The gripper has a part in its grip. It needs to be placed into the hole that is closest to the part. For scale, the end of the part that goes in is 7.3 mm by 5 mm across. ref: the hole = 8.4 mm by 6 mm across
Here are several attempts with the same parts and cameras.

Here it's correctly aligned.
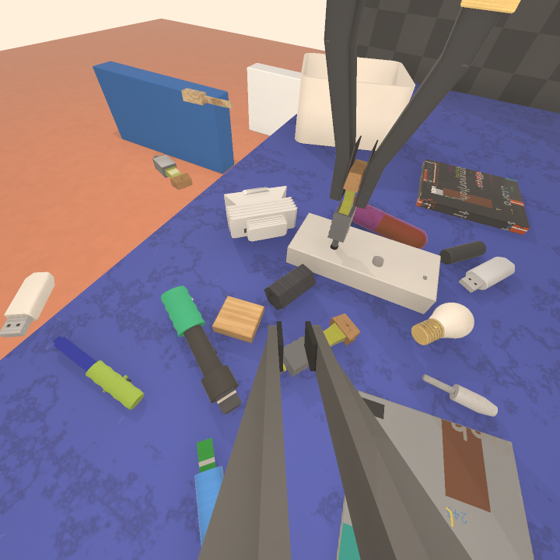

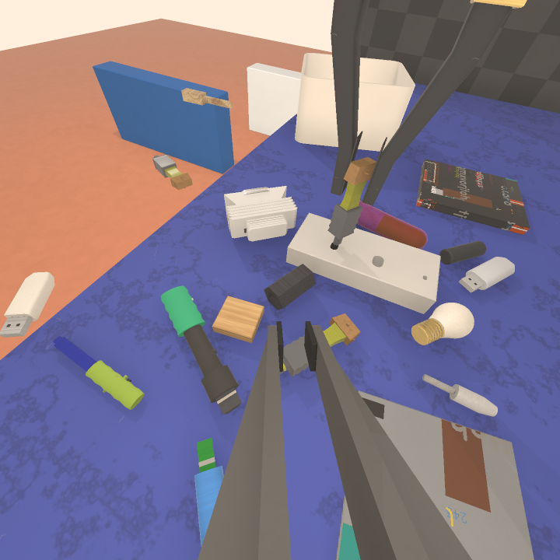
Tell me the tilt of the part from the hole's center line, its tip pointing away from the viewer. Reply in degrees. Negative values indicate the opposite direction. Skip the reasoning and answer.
-5
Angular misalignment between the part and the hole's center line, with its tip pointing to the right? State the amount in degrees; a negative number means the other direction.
-1
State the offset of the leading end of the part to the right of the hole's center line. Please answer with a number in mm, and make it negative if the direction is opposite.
+1.2
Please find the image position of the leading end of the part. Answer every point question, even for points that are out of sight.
[337, 242]
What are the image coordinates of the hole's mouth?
[334, 246]
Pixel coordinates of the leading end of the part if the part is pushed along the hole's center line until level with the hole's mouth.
[336, 245]

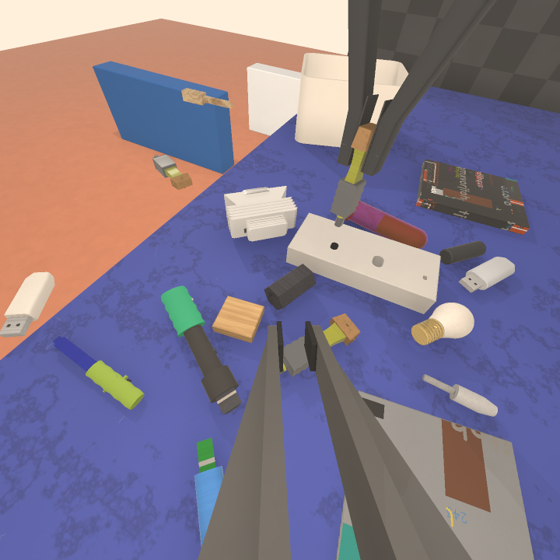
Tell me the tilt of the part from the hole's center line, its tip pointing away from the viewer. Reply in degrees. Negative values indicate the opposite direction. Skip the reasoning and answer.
-9
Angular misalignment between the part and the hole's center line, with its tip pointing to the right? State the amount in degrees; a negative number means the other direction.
-1
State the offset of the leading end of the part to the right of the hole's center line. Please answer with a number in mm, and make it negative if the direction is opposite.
-1.7
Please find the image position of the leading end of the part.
[338, 224]
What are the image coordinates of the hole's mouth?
[334, 246]
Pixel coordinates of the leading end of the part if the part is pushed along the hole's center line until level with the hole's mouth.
[331, 246]

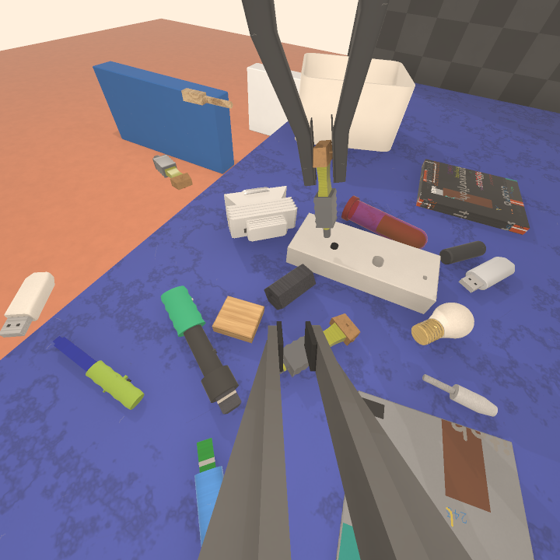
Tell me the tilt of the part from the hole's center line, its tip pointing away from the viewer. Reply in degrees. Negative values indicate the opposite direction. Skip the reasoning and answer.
-9
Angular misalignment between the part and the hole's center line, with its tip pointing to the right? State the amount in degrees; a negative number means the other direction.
+16
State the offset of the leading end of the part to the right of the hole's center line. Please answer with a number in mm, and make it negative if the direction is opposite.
-7.3
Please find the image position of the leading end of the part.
[327, 235]
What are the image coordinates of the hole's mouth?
[334, 246]
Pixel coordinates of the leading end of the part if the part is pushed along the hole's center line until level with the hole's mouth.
[324, 246]

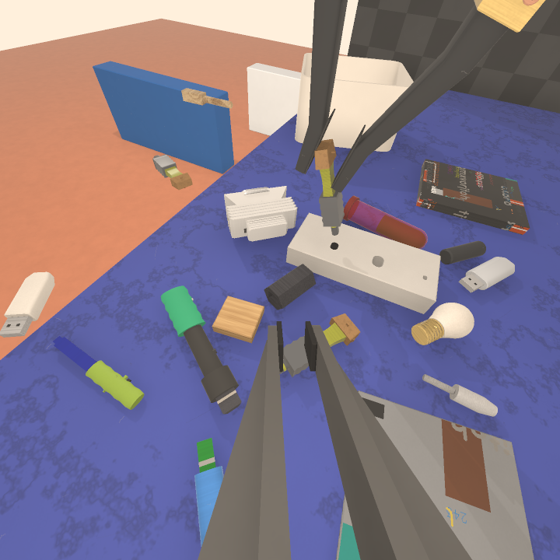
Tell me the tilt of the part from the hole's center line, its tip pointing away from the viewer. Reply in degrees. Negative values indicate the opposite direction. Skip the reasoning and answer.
-3
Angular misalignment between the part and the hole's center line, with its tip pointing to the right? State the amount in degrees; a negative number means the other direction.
+20
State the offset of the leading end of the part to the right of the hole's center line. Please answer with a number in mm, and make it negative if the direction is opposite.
-2.1
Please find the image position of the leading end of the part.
[335, 232]
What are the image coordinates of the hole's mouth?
[334, 246]
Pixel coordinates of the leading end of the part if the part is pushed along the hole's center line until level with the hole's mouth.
[332, 244]

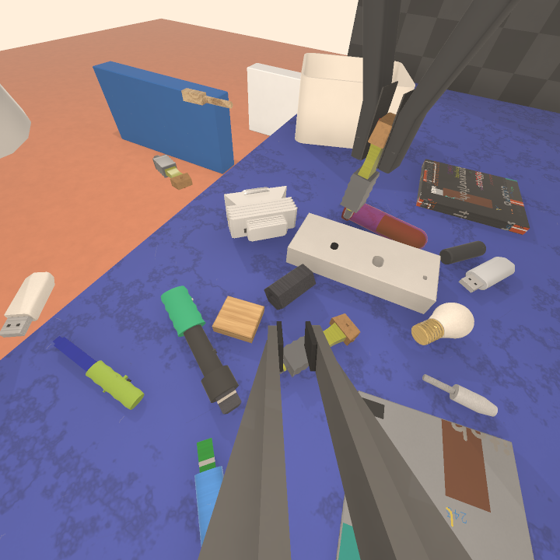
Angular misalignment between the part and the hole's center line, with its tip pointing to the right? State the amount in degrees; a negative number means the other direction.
-5
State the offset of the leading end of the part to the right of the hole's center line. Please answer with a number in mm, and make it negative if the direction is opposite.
+2.4
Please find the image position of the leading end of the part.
[347, 215]
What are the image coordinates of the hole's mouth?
[334, 246]
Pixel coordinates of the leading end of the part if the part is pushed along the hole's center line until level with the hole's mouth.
[337, 245]

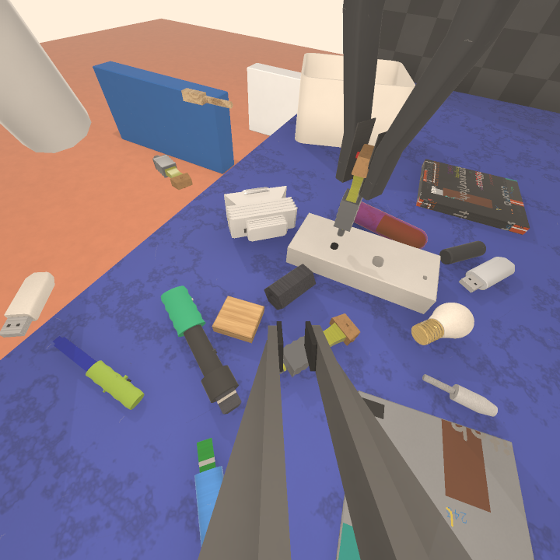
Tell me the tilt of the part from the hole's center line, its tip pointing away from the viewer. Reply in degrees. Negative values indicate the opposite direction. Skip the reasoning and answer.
+1
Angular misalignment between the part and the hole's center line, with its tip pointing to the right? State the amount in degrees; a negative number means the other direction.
0
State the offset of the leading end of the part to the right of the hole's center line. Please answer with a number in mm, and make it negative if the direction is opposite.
+1.7
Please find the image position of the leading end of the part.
[340, 233]
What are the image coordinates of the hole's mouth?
[334, 246]
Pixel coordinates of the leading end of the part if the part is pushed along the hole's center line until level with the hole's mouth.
[337, 243]

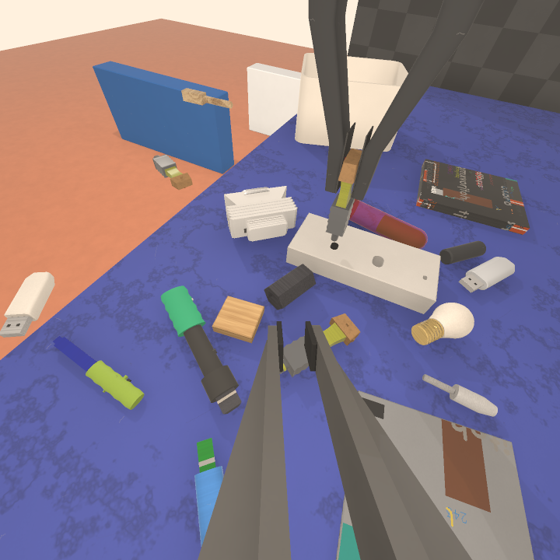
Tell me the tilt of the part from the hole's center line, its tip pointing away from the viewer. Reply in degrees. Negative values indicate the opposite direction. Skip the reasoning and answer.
+2
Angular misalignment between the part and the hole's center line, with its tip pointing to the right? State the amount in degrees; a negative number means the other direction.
+2
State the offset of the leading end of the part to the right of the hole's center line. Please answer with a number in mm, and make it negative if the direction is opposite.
-1.6
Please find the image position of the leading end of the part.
[334, 238]
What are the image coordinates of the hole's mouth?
[334, 246]
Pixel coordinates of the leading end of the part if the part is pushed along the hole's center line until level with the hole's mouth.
[331, 247]
